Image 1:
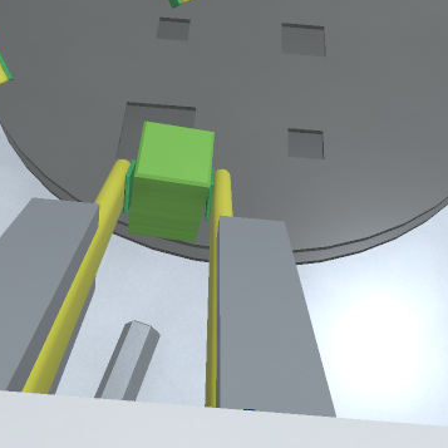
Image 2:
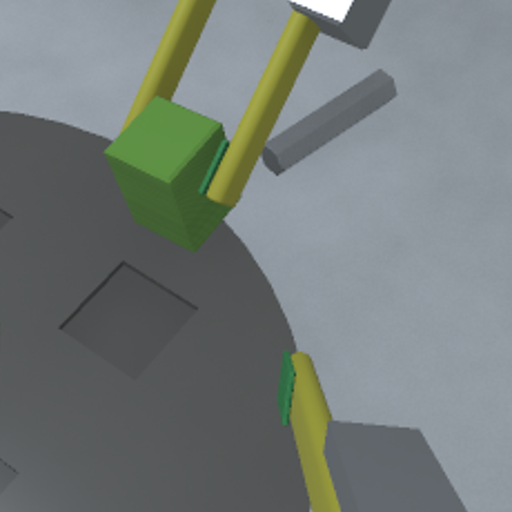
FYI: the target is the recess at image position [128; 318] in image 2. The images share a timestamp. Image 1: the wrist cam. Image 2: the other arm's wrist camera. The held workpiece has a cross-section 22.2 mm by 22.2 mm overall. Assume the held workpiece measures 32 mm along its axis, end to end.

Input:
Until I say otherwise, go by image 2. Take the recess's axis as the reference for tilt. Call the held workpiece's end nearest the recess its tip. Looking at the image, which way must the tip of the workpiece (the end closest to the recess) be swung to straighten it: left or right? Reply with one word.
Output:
left
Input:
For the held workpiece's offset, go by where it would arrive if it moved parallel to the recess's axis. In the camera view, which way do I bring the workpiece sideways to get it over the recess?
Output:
To the left
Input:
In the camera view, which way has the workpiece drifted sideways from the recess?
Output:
To the right
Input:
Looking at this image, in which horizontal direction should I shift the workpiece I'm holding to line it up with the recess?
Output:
To the left.
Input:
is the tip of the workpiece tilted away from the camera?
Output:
no
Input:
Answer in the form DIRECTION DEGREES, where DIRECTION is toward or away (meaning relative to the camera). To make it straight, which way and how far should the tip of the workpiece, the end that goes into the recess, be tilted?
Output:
away 2
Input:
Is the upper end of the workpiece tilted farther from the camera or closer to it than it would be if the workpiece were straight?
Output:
farther
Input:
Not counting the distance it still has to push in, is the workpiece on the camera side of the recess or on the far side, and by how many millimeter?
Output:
On the far side, 30.2 mm.
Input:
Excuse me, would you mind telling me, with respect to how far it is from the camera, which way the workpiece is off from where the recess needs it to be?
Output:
Too far from the camera
